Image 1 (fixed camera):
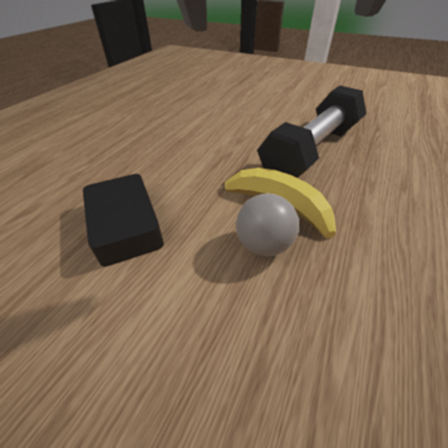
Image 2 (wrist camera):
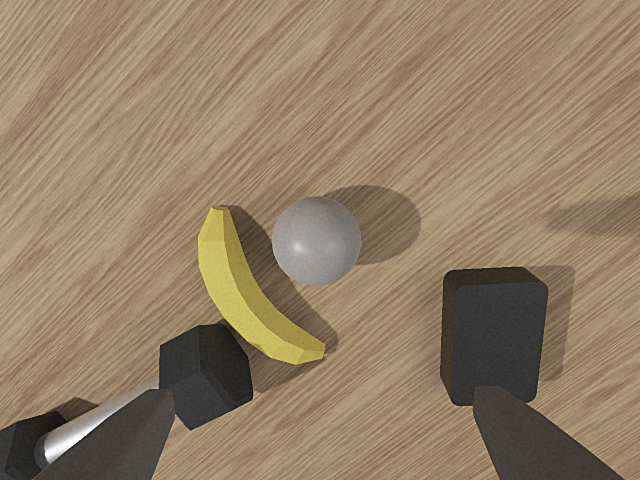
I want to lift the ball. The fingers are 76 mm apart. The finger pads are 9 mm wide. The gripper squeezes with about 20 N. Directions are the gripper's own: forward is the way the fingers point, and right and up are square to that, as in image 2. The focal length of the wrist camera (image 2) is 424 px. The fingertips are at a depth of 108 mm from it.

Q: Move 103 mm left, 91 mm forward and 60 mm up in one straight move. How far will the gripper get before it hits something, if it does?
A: All the way
